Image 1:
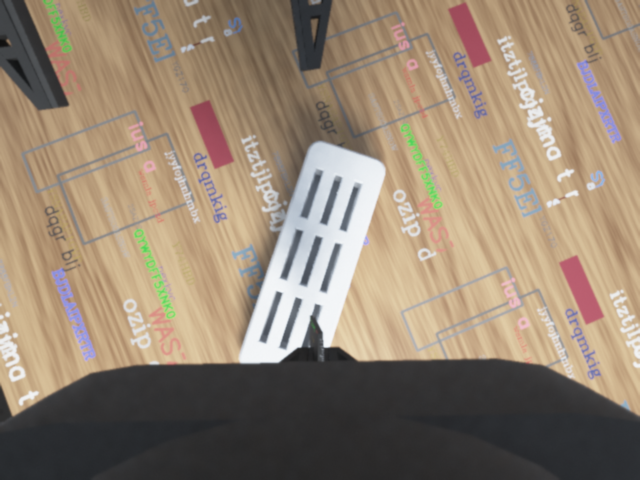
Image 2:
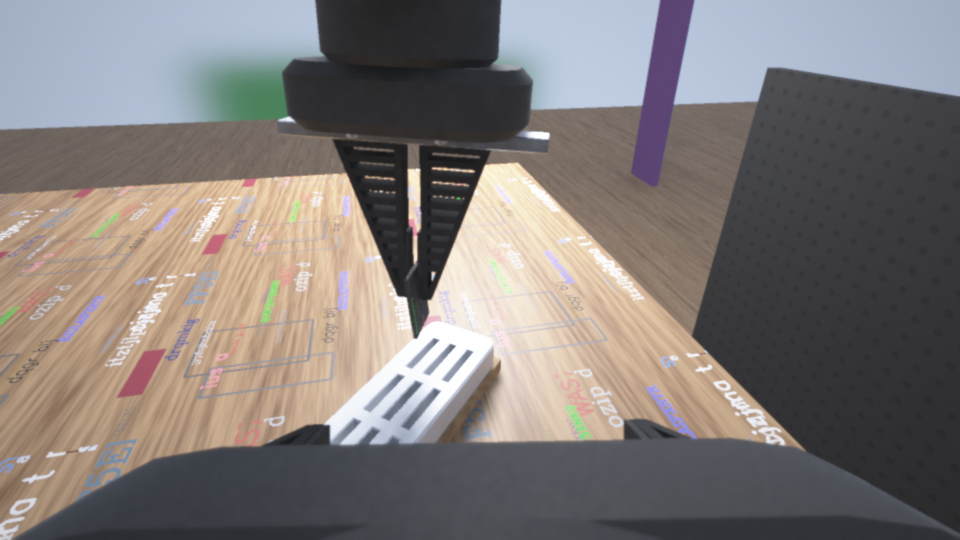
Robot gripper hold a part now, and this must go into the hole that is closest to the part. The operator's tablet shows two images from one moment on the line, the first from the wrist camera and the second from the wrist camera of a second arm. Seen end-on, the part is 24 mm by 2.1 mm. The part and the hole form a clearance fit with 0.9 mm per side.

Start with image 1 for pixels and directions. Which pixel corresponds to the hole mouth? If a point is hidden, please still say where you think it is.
(310, 329)

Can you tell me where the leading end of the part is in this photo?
(311, 341)

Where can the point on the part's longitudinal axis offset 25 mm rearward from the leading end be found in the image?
(318, 360)

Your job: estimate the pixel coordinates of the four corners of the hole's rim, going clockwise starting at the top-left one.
(315, 303), (322, 305), (306, 355), (298, 353)

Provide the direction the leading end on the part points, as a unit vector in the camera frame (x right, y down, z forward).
[-0.13, 0.02, 0.99]

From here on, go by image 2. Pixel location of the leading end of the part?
(421, 325)

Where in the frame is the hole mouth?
(423, 352)

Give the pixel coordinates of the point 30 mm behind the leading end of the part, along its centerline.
(413, 272)

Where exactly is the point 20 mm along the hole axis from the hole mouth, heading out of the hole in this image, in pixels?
(421, 320)

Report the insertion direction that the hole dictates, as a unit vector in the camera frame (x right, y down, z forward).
[-0.01, 0.87, 0.49]

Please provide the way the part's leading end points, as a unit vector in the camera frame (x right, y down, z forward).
[0.08, 0.89, 0.45]

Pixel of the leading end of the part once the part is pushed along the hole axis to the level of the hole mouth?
(423, 349)

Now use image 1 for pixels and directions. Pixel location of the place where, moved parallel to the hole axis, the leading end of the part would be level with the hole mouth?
(311, 334)

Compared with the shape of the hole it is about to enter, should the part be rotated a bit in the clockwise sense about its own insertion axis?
Yes

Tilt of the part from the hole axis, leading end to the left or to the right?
Left

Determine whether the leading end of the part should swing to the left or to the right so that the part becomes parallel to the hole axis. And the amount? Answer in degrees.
Right, 5.4°

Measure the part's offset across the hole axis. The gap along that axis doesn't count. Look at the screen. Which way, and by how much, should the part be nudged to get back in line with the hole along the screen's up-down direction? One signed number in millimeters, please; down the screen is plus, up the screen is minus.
-2.4 mm

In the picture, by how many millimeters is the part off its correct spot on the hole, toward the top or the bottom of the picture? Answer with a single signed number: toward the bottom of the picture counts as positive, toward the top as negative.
+2.4 mm
